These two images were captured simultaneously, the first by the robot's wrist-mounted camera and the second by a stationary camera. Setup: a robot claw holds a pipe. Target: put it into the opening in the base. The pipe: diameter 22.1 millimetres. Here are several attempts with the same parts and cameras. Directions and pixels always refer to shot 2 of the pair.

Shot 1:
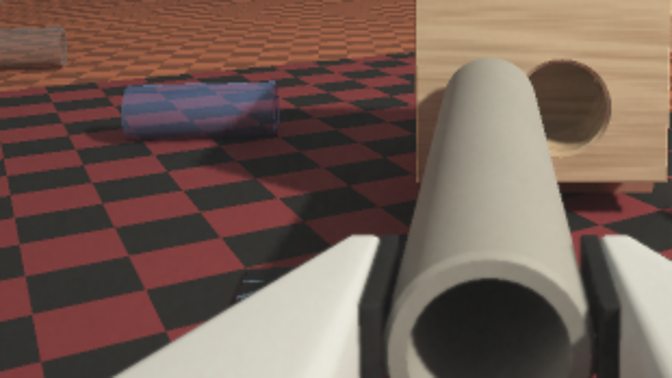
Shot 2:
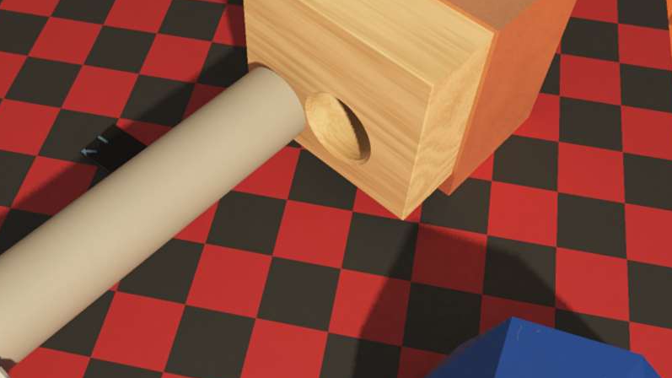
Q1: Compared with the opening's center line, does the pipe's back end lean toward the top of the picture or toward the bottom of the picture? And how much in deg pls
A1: 0°

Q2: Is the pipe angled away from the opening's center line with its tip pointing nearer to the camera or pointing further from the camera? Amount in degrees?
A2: 0°

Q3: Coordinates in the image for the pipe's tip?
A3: (277, 101)

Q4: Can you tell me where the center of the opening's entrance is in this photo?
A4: (337, 129)

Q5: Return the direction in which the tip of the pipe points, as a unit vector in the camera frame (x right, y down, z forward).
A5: [0.69, -0.61, 0.40]

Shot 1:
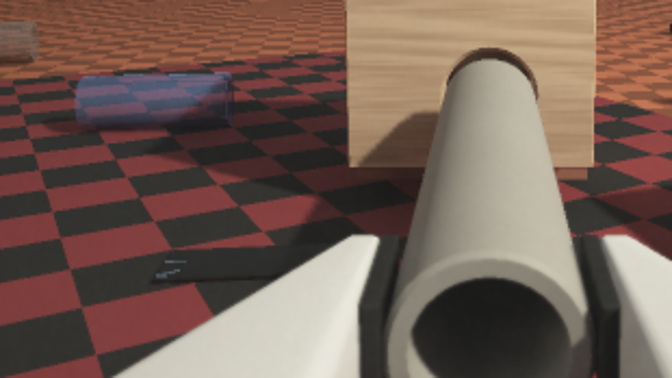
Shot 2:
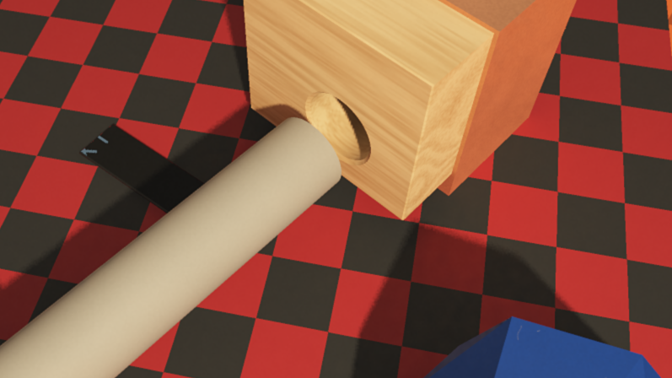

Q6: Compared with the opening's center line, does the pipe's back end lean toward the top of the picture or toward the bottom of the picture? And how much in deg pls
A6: 0°

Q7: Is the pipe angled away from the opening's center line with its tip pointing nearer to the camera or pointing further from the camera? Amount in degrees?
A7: 0°

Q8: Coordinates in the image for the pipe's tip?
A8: (311, 151)

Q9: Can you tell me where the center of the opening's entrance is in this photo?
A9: (337, 129)

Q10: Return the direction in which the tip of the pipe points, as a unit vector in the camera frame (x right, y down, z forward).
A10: [0.68, -0.61, 0.40]

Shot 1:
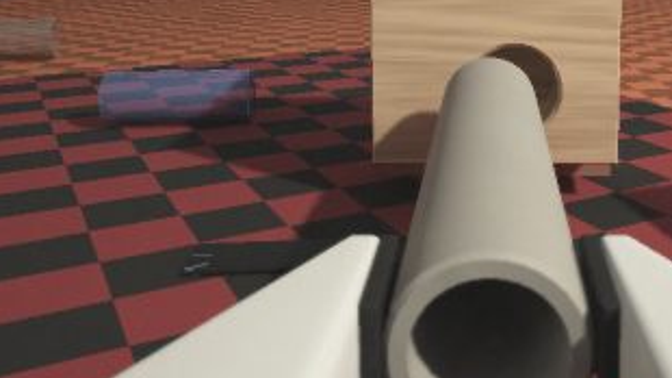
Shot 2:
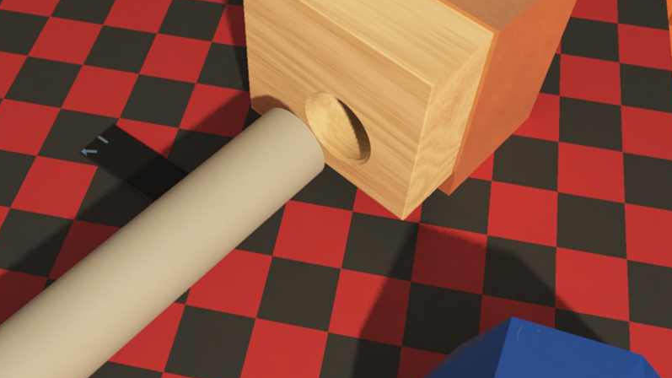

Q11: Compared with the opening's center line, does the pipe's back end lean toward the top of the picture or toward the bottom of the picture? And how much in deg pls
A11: down, 1°

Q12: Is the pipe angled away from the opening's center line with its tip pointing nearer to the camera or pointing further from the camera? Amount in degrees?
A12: 0°

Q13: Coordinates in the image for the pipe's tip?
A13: (294, 141)

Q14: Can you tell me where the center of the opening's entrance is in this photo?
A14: (337, 129)

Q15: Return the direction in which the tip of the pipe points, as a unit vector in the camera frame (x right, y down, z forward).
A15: [0.68, -0.62, 0.40]

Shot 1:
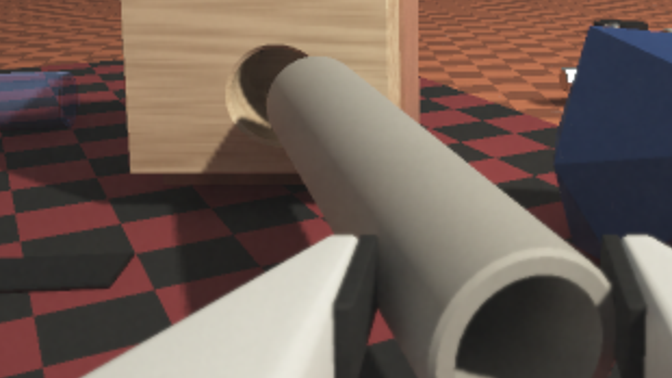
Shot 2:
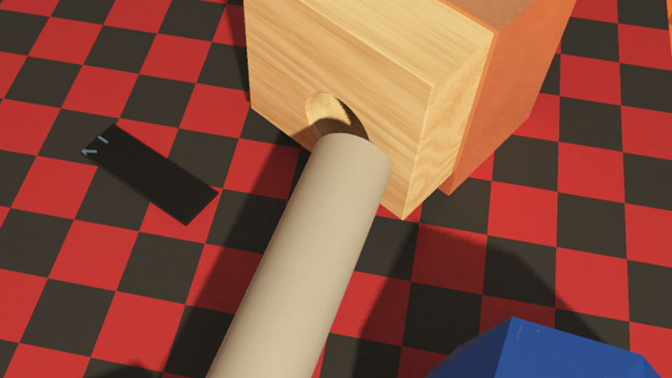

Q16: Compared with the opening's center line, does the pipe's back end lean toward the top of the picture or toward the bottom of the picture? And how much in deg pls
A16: down, 20°

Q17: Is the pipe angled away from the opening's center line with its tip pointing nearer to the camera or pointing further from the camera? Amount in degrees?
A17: further, 9°

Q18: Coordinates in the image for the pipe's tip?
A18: (352, 161)

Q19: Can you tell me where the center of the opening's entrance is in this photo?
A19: (337, 129)

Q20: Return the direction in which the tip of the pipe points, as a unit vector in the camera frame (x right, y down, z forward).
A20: [0.36, -0.79, 0.49]
